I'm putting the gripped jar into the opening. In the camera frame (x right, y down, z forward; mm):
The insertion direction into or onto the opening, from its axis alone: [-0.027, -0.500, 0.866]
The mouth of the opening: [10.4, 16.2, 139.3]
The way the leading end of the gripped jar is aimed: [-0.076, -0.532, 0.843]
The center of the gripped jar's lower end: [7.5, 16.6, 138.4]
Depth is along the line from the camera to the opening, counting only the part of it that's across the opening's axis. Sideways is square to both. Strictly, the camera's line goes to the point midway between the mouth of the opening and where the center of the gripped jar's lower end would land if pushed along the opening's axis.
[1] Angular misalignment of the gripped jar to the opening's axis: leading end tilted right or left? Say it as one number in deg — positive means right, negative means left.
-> -2.5
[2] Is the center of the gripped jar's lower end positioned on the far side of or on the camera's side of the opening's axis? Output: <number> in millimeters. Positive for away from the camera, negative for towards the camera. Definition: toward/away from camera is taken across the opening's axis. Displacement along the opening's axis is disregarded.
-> -1
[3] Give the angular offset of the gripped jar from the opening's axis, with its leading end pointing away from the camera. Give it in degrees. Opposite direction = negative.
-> -2.6
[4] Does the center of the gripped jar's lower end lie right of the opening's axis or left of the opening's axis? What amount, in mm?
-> 3 mm left
